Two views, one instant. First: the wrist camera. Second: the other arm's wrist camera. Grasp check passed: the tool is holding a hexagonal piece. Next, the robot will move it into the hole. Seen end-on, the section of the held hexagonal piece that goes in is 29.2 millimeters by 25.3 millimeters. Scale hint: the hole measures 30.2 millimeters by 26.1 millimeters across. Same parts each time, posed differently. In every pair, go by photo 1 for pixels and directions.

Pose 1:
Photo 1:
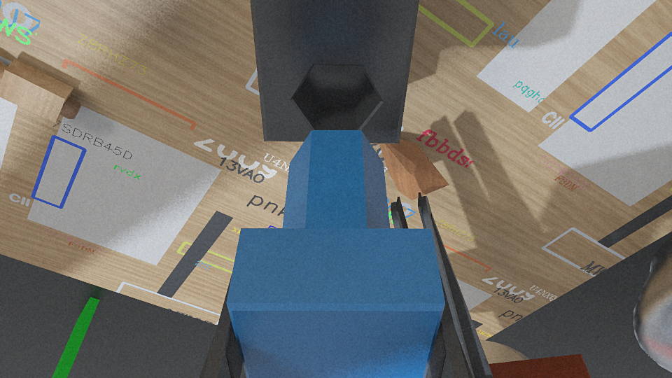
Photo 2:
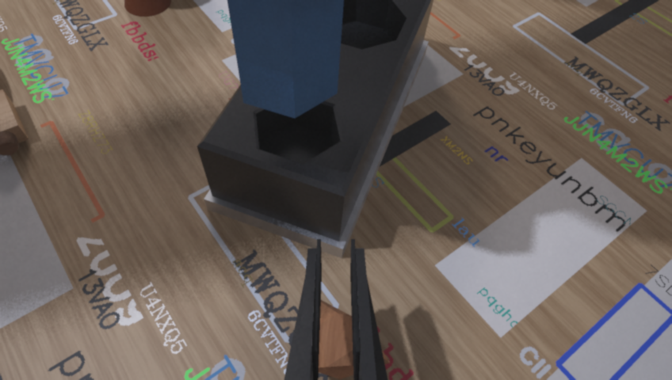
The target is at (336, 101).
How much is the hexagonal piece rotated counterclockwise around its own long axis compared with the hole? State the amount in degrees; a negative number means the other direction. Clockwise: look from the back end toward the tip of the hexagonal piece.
+1
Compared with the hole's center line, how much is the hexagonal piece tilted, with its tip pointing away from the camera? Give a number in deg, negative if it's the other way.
0

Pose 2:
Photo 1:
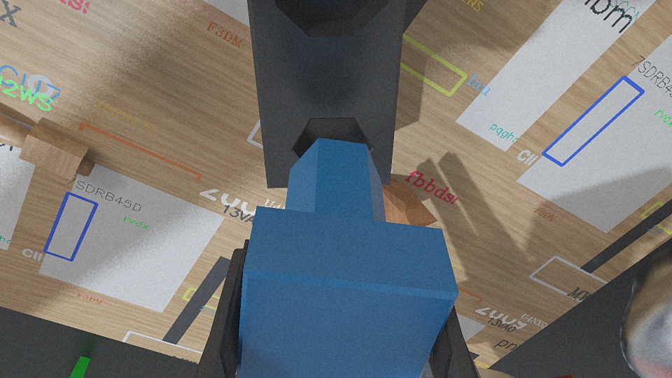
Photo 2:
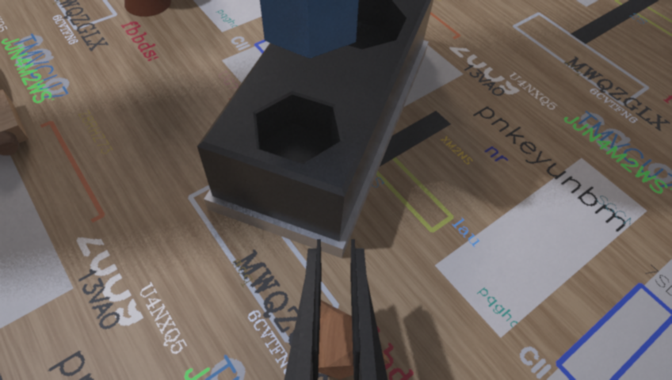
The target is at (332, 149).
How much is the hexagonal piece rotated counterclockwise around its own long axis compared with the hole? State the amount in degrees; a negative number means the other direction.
-9
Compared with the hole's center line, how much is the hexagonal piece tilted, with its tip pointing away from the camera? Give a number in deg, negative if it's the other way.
+2

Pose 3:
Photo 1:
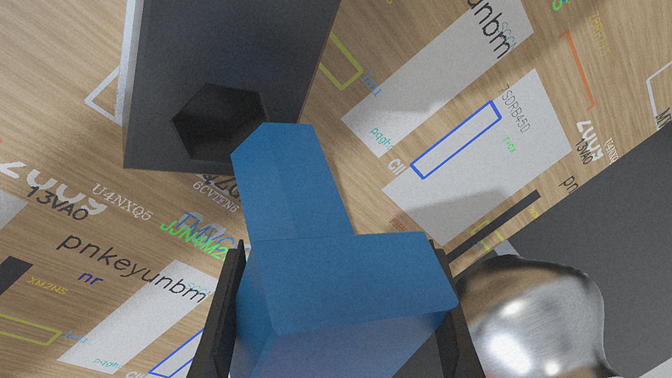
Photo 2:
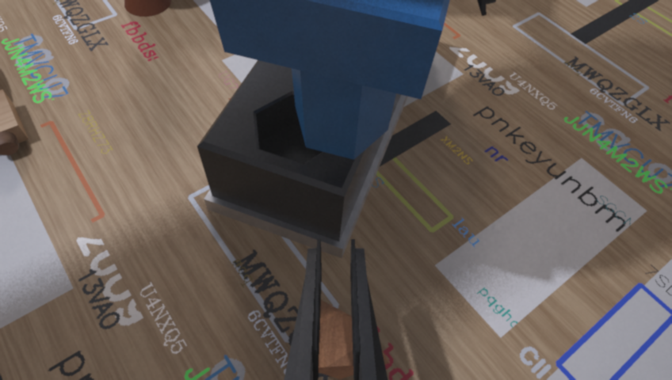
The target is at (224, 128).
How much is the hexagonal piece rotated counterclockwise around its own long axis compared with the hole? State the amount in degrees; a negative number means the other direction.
+5
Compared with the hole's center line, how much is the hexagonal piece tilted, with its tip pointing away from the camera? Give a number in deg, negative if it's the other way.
-9

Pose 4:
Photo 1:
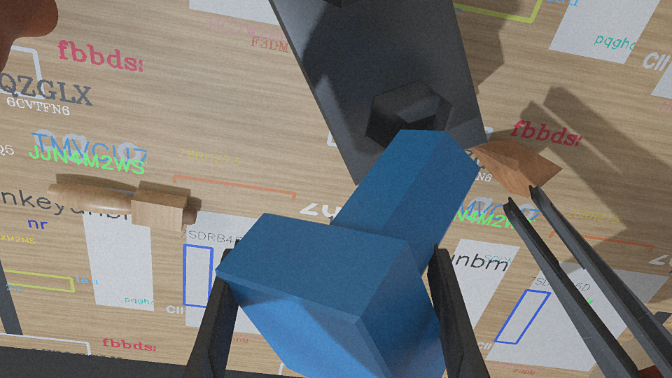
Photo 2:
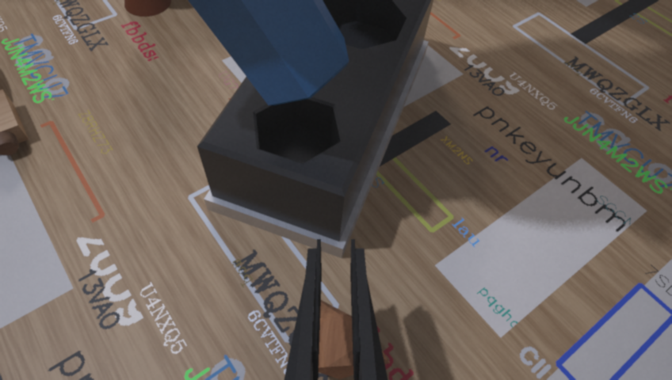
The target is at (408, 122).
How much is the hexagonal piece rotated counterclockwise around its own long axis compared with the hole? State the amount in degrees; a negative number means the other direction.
-1
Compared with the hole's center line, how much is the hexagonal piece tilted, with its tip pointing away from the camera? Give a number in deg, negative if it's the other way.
-2

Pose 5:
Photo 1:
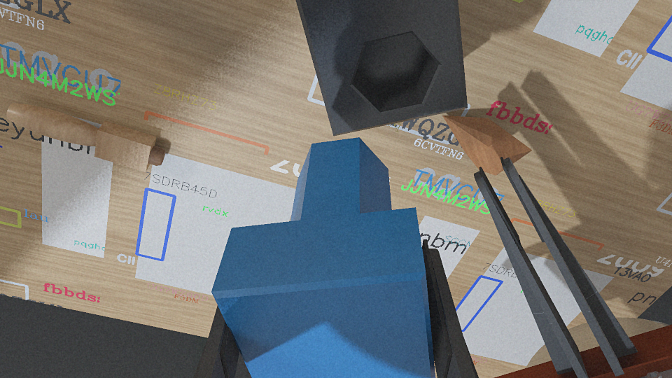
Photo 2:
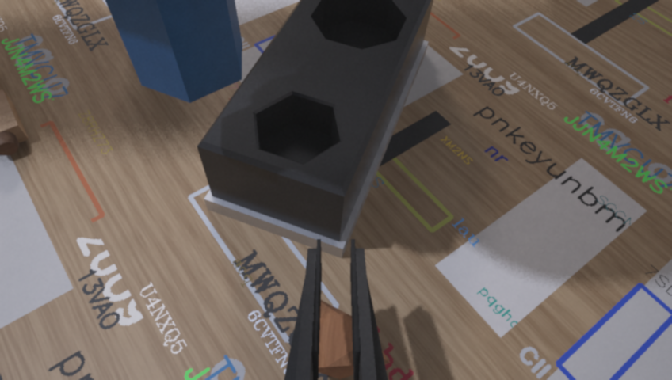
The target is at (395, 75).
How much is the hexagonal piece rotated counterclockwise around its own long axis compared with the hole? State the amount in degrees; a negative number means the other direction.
-4
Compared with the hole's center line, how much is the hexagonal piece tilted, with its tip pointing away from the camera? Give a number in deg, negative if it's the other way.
0
